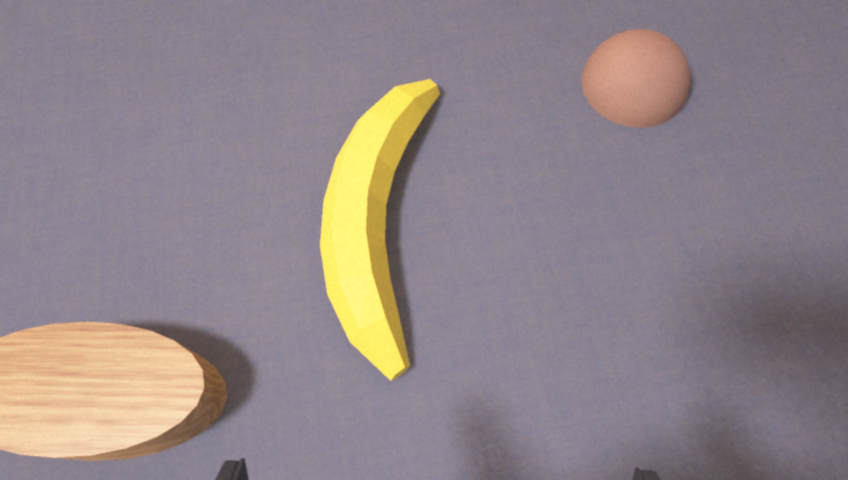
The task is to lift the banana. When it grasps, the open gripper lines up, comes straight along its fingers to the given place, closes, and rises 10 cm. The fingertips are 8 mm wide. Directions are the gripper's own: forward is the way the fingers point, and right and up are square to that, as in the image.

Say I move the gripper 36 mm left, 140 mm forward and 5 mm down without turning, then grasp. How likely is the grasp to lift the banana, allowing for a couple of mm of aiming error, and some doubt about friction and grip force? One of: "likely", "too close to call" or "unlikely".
likely
